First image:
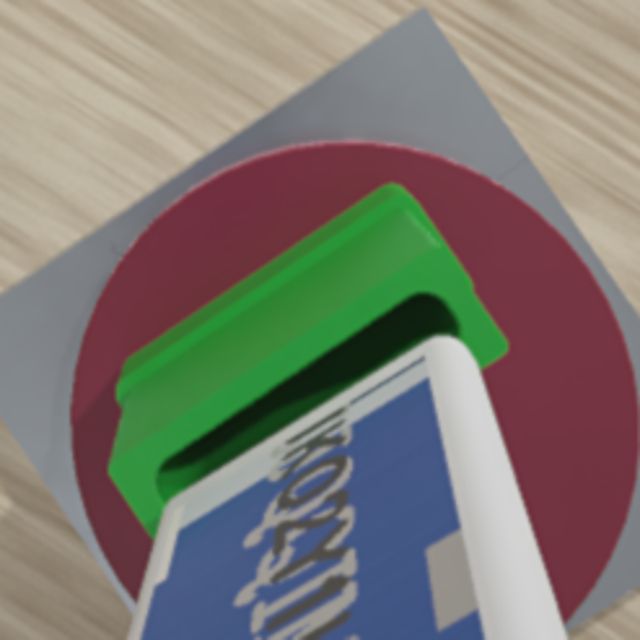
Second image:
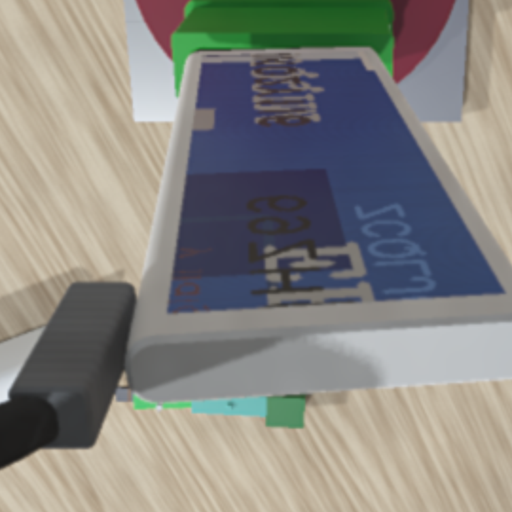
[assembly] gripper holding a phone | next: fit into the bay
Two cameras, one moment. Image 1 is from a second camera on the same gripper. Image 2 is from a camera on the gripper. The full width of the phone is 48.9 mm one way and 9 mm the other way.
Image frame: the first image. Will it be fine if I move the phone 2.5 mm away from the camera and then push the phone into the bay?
No. That move goes the wrong way. Swing the phone's rear end 6 deg right and 3 deg towards the camera, pivoting on its leading end. Shift the phone 2.5 mm towards the camera. Then guide it straight in.

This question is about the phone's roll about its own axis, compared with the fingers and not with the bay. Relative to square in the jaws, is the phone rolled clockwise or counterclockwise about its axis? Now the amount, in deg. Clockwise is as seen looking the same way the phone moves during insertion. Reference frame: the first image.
0 deg
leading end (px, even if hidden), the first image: [317, 446]
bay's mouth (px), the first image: [306, 408]
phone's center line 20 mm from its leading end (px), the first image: [315, 520]
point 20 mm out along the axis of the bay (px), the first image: [317, 463]
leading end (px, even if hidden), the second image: [282, 66]
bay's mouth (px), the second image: [282, 66]
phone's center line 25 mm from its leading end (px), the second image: [288, 93]
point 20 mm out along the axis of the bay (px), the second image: [278, 88]
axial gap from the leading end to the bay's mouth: 8.0 mm
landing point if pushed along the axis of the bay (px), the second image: [284, 58]
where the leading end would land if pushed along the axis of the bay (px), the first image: [313, 425]

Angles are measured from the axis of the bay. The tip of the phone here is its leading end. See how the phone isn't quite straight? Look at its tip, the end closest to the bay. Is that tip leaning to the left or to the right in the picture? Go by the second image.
Left

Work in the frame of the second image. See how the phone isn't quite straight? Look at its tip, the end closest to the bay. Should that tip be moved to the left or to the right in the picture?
Right
